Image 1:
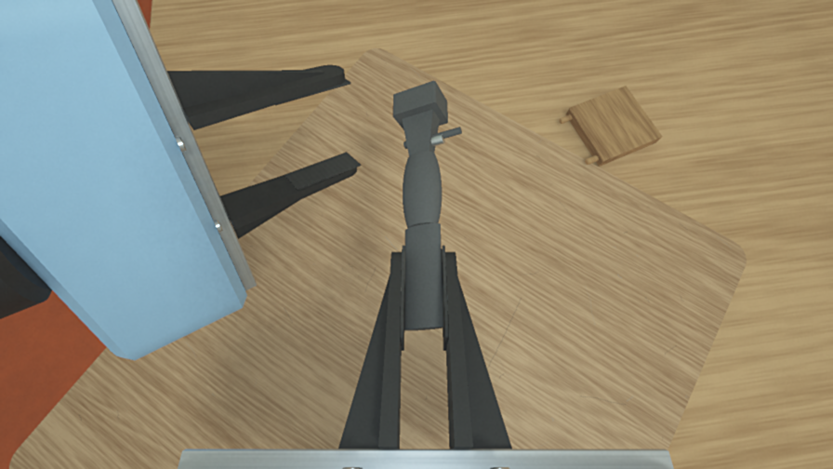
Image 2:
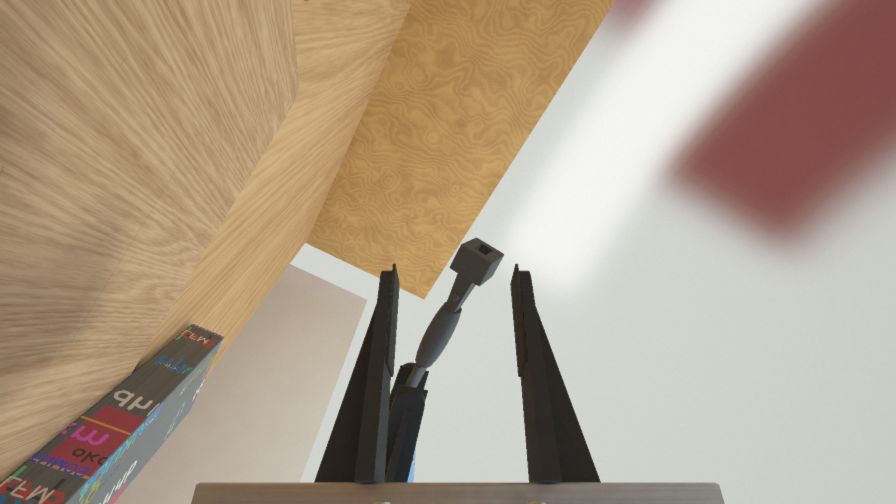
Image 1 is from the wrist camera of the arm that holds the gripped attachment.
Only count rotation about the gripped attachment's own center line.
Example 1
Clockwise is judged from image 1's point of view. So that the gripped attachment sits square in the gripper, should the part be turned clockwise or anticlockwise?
clockwise
